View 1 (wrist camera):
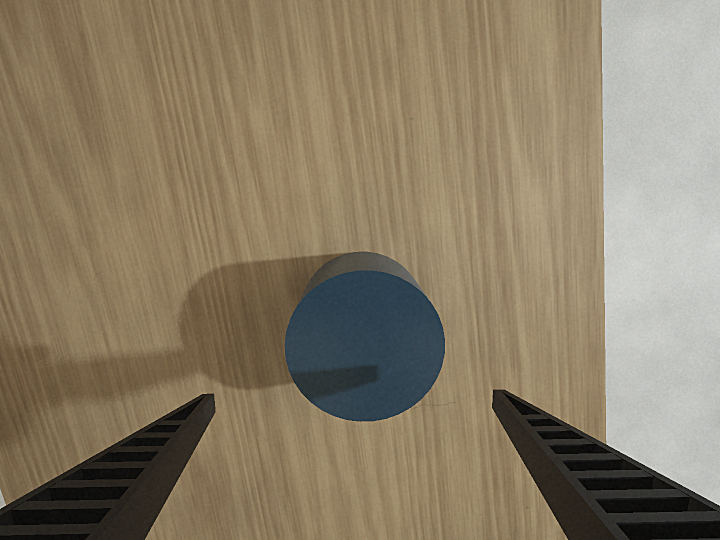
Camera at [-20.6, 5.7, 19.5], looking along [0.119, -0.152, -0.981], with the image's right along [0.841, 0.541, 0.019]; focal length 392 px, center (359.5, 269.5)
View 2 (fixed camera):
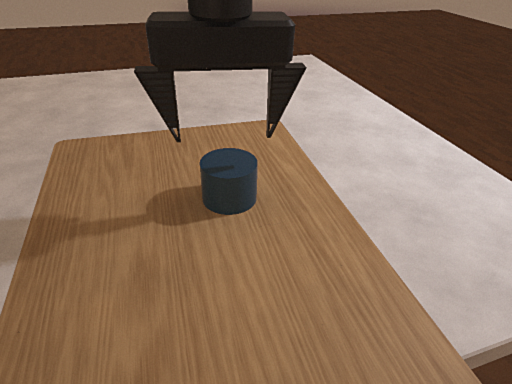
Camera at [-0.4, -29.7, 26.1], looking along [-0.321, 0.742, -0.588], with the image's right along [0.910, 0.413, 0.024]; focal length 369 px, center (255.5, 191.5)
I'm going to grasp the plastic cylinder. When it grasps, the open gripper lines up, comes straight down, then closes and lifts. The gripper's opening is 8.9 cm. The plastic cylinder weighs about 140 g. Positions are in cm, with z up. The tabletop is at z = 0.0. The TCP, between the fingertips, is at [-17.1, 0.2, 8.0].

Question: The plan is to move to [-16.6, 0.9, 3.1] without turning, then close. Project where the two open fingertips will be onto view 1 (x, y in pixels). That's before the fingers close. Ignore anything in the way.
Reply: [271, 336] and [472, 334]

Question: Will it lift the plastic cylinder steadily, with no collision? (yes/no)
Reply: yes

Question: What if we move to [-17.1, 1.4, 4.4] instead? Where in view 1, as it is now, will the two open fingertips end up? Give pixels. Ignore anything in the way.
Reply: [259, 333] and [478, 330]

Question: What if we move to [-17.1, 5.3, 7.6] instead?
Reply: [299, 267] and [583, 264]

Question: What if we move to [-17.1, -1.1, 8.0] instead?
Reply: [195, 433] and [469, 429]

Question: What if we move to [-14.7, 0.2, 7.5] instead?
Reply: [282, 428] and [542, 424]
